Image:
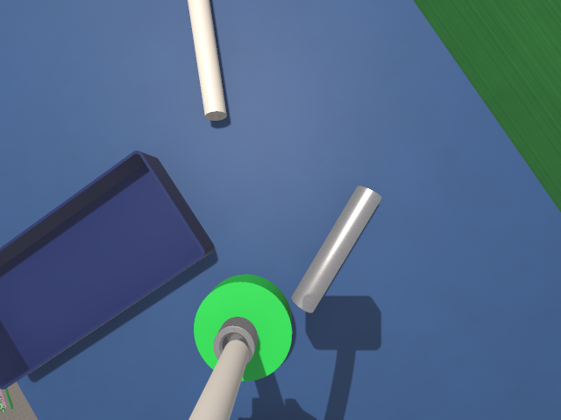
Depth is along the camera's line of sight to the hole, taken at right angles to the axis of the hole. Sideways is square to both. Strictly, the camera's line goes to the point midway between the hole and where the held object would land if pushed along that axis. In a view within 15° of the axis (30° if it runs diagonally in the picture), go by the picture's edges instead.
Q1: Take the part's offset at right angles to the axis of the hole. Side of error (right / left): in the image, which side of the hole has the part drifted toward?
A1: Right
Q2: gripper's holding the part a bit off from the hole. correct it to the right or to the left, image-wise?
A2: to the left
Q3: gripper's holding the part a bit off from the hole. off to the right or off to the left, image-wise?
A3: to the right
